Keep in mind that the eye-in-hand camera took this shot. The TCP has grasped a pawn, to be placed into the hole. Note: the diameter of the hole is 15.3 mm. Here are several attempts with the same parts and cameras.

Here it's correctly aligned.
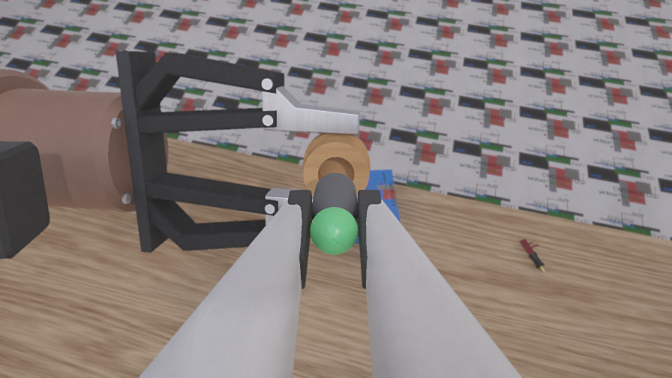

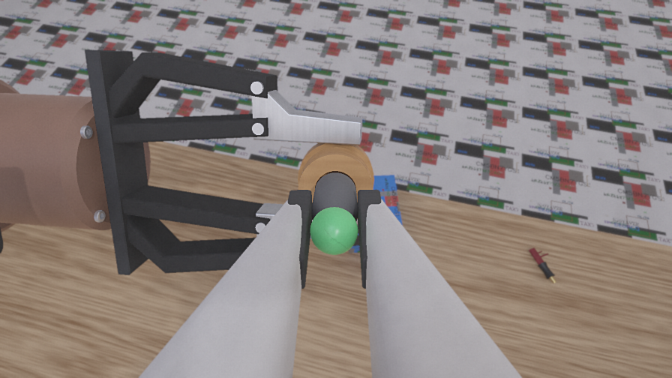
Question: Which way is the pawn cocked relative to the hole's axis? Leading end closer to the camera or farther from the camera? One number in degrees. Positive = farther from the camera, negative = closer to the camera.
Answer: 0

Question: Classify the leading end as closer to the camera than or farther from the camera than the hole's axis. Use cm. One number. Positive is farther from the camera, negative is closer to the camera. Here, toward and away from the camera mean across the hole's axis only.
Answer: 0.00

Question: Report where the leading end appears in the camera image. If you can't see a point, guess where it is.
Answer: (335, 192)

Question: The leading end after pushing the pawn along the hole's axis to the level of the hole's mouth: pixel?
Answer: (335, 191)

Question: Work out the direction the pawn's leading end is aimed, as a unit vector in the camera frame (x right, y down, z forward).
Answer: [0.01, -0.30, 0.95]
